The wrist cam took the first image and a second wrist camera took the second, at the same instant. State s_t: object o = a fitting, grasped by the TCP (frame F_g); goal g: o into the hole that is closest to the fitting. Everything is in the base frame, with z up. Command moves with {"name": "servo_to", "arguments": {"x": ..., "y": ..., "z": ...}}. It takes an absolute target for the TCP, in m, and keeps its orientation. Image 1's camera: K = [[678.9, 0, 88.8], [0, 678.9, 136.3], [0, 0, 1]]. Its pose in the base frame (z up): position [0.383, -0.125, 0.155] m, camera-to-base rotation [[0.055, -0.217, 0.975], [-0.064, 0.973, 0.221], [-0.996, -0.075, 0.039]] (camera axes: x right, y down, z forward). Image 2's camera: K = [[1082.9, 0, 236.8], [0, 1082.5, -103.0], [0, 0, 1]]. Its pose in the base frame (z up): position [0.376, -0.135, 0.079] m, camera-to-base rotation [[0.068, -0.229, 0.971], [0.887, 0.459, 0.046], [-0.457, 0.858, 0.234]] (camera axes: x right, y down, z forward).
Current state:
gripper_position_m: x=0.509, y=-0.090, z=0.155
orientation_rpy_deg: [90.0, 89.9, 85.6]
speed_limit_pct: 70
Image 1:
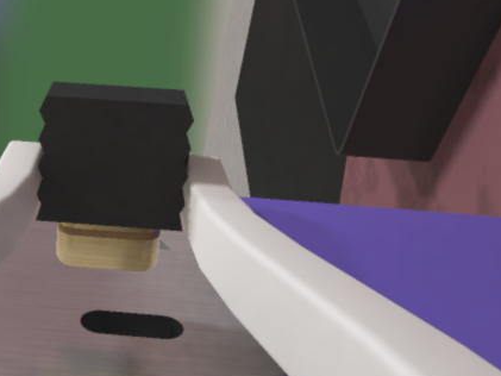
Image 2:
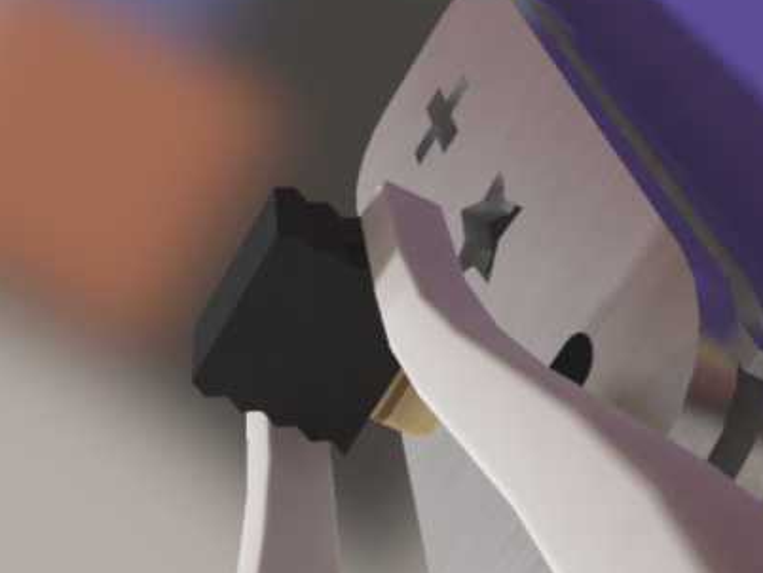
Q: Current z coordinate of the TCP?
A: 0.155
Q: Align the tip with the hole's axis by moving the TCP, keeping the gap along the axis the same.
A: {"name": "servo_to", "arguments": {"x": 0.506, "y": -0.090, "z": 0.149}}
